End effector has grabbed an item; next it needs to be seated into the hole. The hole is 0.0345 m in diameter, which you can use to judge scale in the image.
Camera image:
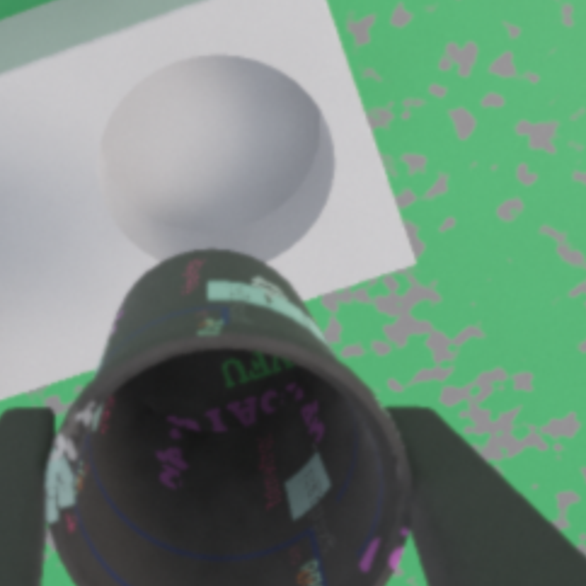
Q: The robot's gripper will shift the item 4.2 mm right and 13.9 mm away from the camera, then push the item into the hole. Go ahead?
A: No. That move goes the wrong way. Tilt the item's tail end 5 degrees away from the camera, pivoting on its leading end. Move the item 4.2 mm right and 13.9 mm towards the camera. Then slide it straight in.

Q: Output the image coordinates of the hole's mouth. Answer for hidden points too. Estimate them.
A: (216, 167)

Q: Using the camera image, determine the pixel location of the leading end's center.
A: (212, 342)

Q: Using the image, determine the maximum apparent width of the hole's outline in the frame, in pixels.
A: 237

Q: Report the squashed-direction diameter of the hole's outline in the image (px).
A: 217

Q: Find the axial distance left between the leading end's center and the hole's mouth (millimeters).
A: 23.7

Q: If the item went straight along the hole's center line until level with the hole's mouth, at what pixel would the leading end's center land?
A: (201, 256)

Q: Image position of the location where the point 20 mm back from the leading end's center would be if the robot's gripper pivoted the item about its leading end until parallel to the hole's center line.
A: (224, 438)
